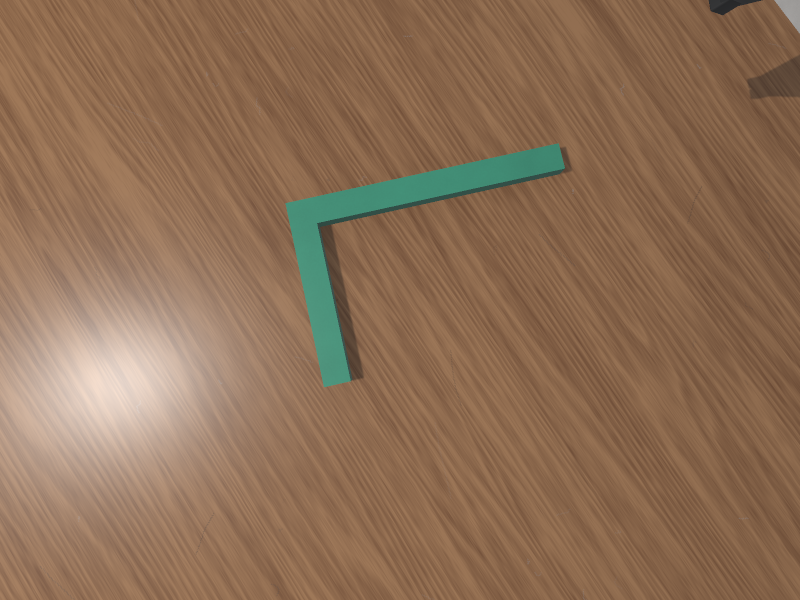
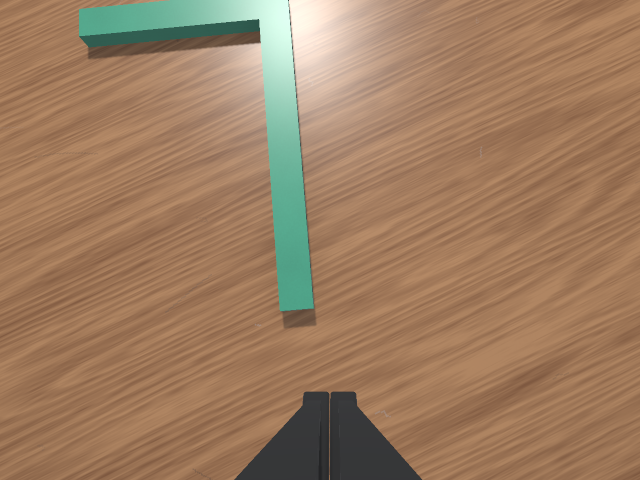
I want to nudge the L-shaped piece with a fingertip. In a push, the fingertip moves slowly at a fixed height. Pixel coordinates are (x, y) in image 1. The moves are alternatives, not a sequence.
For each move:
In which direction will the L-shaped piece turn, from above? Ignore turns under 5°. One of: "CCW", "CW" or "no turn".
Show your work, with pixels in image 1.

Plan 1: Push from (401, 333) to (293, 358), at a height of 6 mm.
Center of mass: (388, 230)
Looking along the push, its line passes 61 mm left of the center of mass.
Pushing on the left turns it clockwise.
Answer: CW

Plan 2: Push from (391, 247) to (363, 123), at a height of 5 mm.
Center of mass: (388, 230)
The line of the push goes through the center of mass.
That leaves almost no lever to turn it.
Answer: no turn

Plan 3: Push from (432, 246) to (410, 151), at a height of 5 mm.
Center of mass: (388, 230)
Looking along the push, its line passes 23 mm right of the center of mass.
Pushing on the right turns it counterclockwise.
Answer: CCW

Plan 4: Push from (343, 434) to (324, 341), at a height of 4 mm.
Center of mass: (388, 230)
Looking along the push, its line passes 50 mm left of the center of mass.
Pushing on the left turns it clockwise.
Answer: CW

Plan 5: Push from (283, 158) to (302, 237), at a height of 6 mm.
Center of mass: (388, 230)
Looking along the push, its line passes 49 mm right of the center of mass.
Pushing on the right turns it counterclockwise.
Answer: CCW
